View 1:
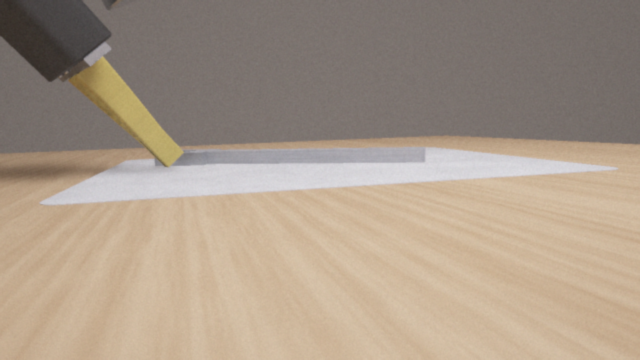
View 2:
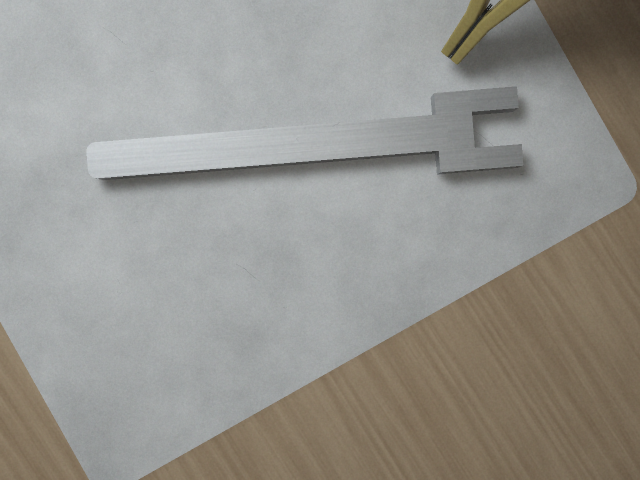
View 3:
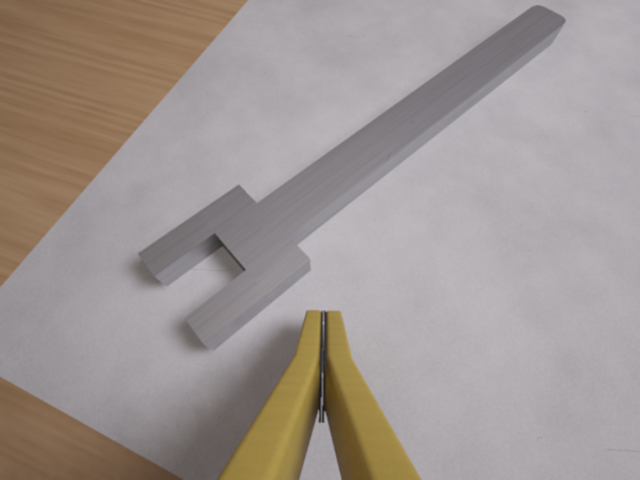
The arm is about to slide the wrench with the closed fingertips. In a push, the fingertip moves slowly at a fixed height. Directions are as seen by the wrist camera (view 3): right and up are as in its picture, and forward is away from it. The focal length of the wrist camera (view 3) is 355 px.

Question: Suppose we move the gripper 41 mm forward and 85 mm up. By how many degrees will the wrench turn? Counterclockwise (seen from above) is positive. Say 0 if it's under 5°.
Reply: -18

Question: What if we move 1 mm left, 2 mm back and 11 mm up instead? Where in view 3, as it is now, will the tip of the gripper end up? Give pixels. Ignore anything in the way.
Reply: (321, 306)

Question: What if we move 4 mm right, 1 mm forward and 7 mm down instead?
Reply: (335, 353)

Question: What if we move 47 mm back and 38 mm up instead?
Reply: (325, 222)

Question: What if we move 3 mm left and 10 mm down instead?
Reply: (315, 362)

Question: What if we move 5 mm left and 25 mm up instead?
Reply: (308, 264)

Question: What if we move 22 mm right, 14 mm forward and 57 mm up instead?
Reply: (377, 182)
